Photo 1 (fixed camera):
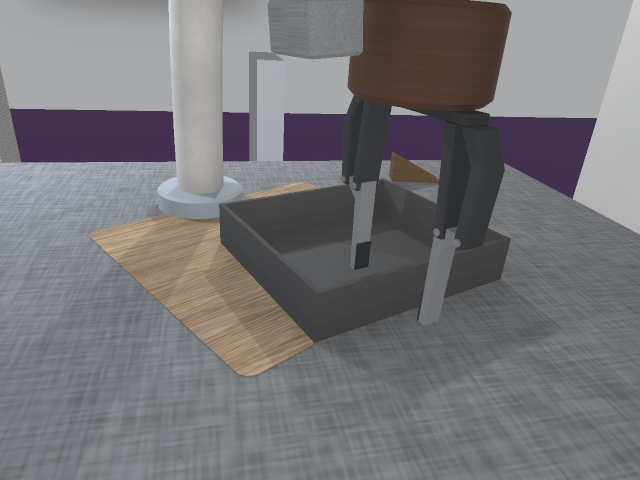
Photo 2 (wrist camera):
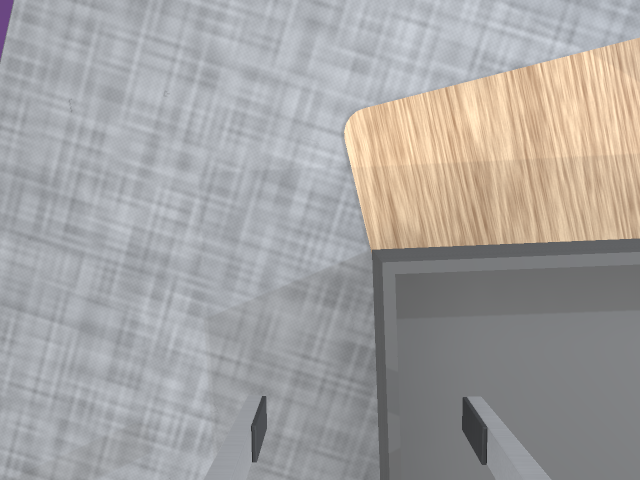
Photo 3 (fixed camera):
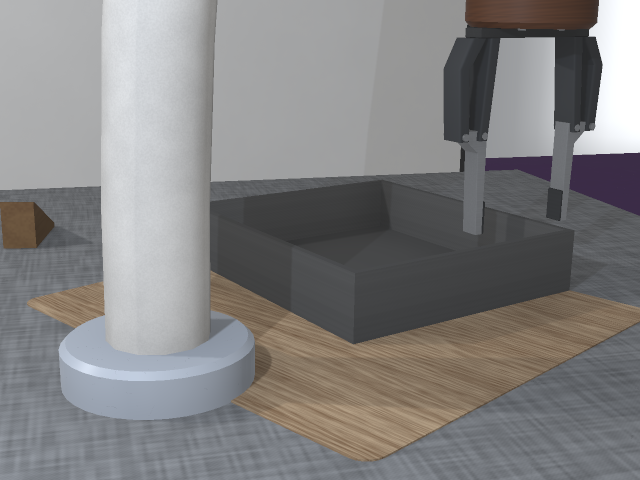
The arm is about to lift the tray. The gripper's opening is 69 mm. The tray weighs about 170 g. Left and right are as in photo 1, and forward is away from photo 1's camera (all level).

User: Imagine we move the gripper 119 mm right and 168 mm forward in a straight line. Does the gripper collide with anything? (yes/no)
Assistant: yes
